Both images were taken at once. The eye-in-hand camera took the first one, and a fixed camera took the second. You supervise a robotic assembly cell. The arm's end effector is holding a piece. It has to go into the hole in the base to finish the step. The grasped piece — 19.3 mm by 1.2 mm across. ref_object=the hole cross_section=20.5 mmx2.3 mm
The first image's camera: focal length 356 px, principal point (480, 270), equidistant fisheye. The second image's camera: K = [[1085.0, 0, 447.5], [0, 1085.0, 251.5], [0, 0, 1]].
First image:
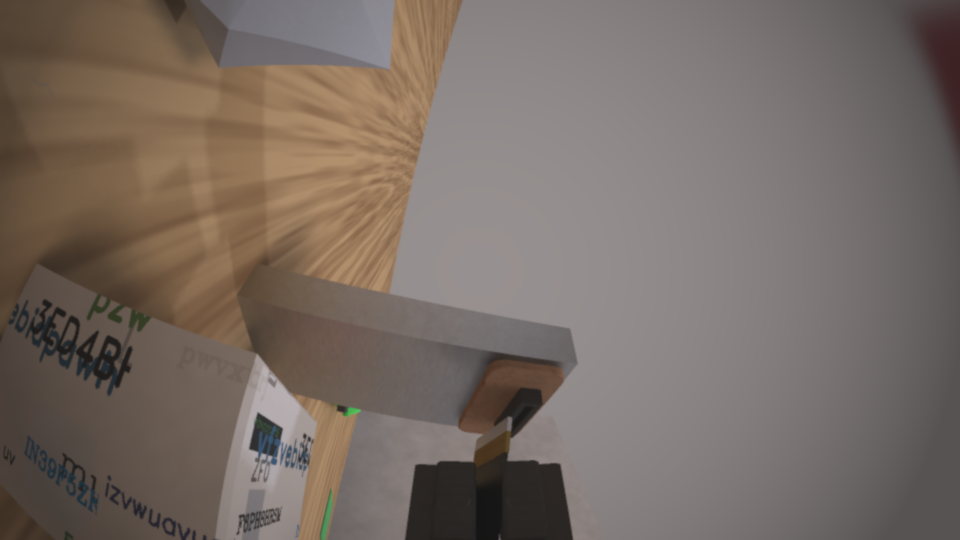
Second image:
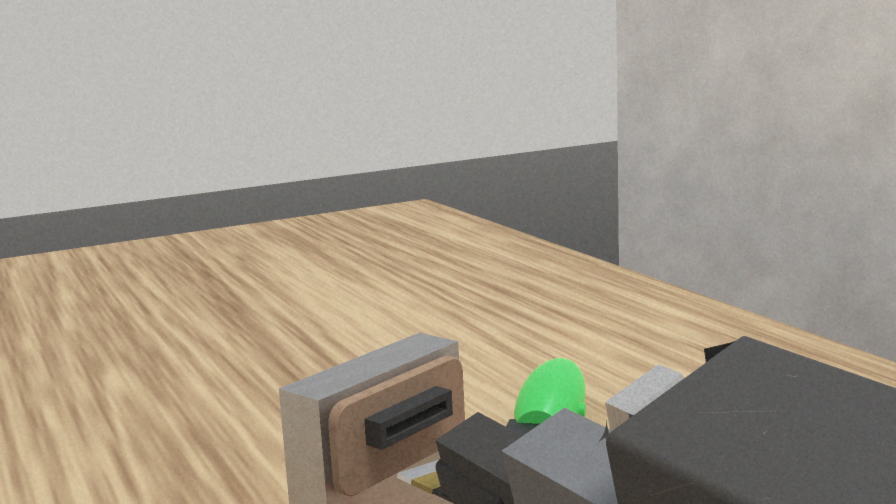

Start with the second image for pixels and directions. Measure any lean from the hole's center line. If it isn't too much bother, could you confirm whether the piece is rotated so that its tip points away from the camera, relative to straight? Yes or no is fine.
No
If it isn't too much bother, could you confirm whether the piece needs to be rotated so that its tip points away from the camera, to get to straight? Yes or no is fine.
Yes
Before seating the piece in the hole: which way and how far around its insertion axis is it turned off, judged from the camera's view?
clockwise 10°
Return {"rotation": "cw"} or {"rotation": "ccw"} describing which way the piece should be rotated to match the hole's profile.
{"rotation": "ccw"}
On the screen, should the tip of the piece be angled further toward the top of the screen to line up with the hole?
No
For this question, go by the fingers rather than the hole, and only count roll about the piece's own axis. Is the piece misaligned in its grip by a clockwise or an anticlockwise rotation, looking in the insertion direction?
Clockwise
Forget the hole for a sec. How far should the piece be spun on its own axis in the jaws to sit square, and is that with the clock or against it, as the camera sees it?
26 degrees against the clock
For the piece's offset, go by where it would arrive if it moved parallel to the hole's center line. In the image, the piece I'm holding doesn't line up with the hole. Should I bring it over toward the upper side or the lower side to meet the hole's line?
upper
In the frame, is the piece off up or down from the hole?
down
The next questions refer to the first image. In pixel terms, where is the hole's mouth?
(516, 422)
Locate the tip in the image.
(493, 429)
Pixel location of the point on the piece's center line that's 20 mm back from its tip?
(484, 497)
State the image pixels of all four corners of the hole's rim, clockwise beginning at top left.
(525, 406), (533, 407), (509, 435), (502, 434)
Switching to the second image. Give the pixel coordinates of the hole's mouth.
(418, 419)
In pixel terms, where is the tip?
(425, 466)
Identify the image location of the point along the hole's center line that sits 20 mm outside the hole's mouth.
(486, 438)
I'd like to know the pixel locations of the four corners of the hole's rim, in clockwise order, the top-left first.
(387, 429), (446, 400), (447, 409), (387, 438)
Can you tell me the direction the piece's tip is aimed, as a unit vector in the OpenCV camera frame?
[-0.77, -0.23, 0.59]
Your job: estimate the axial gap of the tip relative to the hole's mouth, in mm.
5
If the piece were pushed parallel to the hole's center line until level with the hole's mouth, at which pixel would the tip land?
(408, 460)
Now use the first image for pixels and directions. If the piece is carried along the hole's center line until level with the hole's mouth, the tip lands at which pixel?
(492, 413)
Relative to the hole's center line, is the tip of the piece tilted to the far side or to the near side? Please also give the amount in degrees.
1° to the far side
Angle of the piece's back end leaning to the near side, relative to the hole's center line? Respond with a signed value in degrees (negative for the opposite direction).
1
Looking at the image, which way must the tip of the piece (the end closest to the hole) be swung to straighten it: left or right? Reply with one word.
left
